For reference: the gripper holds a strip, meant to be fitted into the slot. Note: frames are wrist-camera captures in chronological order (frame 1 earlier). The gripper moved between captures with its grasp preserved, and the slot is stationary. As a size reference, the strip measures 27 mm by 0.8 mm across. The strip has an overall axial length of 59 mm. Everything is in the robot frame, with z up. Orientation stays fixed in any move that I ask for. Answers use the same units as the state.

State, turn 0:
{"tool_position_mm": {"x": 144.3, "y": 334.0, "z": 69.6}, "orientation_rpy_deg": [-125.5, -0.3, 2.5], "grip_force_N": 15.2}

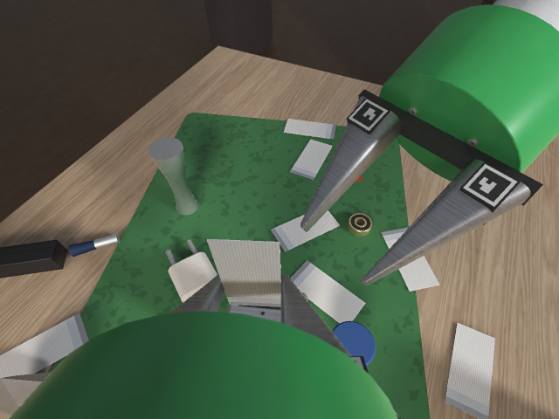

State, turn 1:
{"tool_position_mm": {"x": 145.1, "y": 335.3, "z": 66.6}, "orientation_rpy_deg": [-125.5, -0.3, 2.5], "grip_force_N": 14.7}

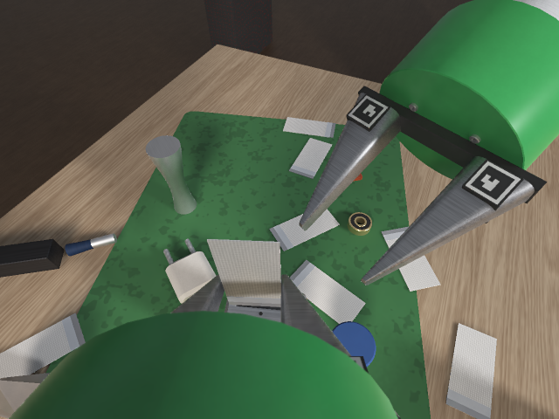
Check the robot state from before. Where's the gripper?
{"x": 145.1, "y": 335.3, "z": 66.6}

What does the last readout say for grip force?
14.7 N
